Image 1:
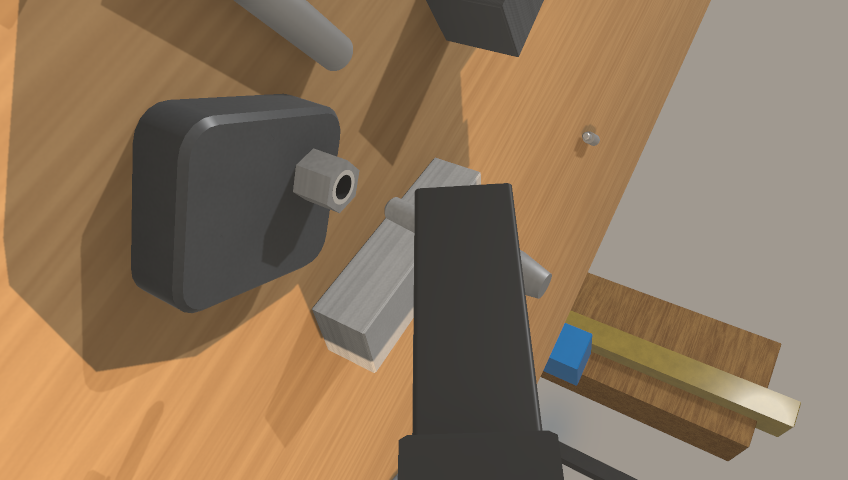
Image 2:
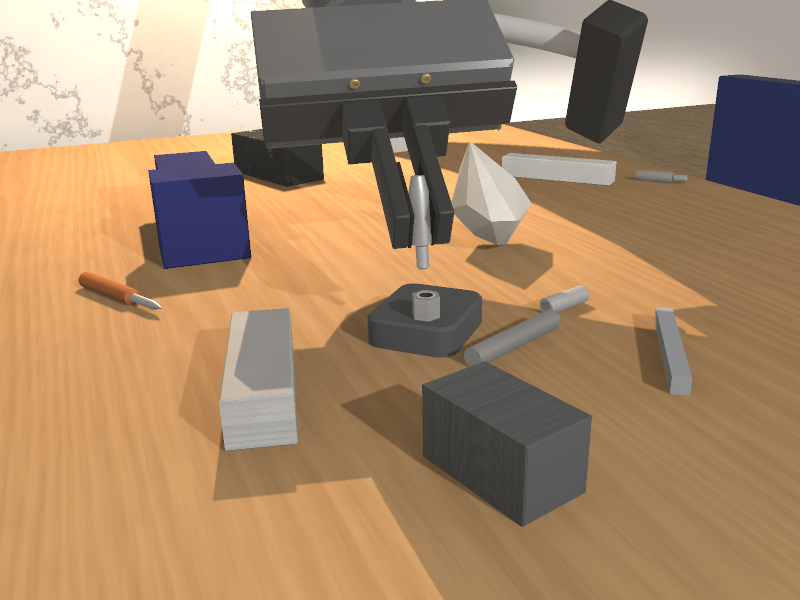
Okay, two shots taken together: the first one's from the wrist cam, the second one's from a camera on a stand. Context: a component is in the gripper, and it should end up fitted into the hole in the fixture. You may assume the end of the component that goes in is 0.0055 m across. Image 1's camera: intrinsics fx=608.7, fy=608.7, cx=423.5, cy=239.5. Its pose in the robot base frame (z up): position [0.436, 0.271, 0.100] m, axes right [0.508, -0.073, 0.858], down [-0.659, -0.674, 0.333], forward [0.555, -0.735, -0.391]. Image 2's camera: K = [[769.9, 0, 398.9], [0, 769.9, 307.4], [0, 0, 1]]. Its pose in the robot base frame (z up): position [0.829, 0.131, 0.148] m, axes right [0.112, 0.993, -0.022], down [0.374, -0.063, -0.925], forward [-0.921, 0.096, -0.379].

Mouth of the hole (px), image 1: [343, 187]
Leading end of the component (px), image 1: [389, 206]
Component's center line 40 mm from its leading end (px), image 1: [544, 285]
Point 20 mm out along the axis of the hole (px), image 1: [415, 214]
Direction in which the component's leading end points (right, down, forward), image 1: [-0.80, -0.42, 0.42]
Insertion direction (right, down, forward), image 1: [-0.86, -0.33, 0.39]
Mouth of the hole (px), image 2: [425, 294]
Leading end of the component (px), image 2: [423, 268]
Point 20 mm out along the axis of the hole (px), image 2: [425, 251]
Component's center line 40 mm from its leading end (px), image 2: [417, 176]
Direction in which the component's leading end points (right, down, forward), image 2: [0.07, 0.96, 0.28]
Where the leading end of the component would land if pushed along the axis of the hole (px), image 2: [423, 295]
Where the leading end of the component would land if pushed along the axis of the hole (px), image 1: [345, 190]
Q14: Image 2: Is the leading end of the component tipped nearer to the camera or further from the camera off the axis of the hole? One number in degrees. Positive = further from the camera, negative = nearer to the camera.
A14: -6
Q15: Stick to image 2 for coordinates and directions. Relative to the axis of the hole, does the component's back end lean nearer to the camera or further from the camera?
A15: Further
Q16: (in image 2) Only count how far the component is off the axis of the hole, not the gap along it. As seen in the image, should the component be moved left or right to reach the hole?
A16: Right
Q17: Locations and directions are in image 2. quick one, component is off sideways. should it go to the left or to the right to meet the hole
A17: to the right
